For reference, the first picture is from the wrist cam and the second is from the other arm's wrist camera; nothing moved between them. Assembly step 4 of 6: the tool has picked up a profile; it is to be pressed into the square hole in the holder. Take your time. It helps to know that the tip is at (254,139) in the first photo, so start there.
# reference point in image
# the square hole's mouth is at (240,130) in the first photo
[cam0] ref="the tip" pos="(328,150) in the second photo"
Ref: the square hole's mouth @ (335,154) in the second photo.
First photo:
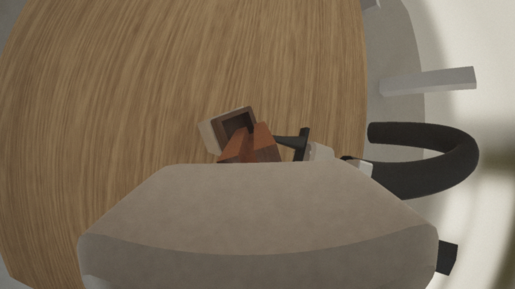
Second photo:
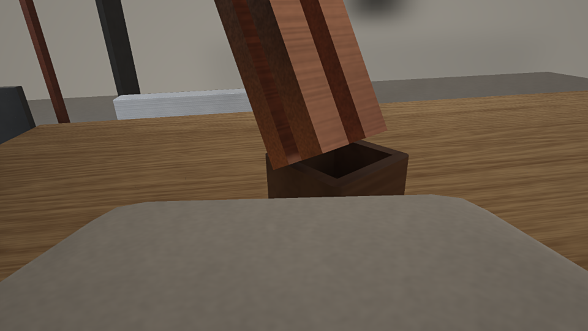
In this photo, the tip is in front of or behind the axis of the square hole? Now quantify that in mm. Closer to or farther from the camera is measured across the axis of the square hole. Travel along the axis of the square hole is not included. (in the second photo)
in front, 15 mm

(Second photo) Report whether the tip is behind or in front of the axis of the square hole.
in front

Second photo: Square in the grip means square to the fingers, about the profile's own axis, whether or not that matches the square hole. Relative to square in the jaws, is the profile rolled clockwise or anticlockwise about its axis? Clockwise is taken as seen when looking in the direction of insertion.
anticlockwise

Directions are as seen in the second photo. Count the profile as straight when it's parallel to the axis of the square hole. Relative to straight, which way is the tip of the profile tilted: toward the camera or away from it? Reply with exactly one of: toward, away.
toward

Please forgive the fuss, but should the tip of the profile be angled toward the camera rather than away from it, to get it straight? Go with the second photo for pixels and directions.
No

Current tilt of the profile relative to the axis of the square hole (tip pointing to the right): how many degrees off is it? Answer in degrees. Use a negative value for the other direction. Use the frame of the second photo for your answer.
+20

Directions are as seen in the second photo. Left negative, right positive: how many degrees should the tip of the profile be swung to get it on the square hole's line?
-20°

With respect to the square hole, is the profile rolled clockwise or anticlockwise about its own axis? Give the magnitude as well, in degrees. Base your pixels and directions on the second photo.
clockwise, 2 degrees

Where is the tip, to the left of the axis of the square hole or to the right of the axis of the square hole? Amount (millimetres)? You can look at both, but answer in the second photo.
left, 3 mm

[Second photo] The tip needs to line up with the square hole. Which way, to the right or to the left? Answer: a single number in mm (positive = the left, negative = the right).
-3
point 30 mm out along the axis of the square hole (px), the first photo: (253,129)
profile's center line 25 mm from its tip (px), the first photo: (254,144)
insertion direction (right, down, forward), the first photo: [-0.46, -0.04, 0.89]
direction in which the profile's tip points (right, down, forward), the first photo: [-0.02, -0.22, 0.97]
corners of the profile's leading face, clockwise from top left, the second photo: (273,170), (332,149), (387,130), (322,153)
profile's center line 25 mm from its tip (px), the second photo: (305,83)
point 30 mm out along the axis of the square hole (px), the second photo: (337,78)
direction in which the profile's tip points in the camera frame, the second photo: [0.33, 0.94, 0.02]
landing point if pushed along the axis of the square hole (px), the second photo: (328,170)
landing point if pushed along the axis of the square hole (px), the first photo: (251,138)
